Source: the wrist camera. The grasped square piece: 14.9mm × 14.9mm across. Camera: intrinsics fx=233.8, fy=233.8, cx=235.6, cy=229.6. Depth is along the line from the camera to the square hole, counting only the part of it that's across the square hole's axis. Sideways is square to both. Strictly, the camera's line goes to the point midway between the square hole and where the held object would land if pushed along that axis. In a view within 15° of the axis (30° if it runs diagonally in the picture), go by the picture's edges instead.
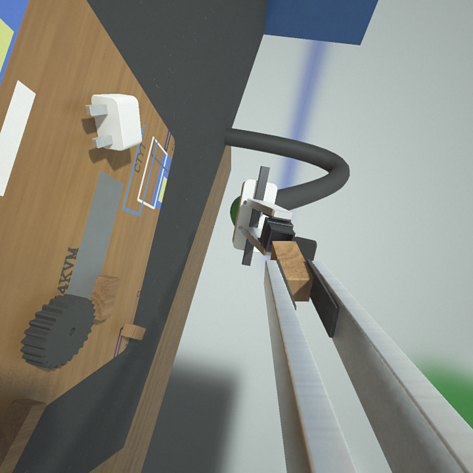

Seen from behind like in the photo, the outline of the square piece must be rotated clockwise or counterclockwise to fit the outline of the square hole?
clockwise
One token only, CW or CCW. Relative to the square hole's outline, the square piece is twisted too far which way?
CCW
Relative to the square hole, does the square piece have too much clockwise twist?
No.
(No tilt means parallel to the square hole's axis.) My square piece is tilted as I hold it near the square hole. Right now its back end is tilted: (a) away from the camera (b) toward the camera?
a
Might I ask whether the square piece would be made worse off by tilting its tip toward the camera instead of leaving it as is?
Yes
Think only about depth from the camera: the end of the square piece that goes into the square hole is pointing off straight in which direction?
Toward the camera
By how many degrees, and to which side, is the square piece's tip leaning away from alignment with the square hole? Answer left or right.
3 degrees, right
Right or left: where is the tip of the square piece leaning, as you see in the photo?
right
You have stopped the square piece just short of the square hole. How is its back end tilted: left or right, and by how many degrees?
Left, 3°
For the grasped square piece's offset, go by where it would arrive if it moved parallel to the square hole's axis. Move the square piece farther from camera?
Yes
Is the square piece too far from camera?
No
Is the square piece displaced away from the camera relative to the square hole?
No
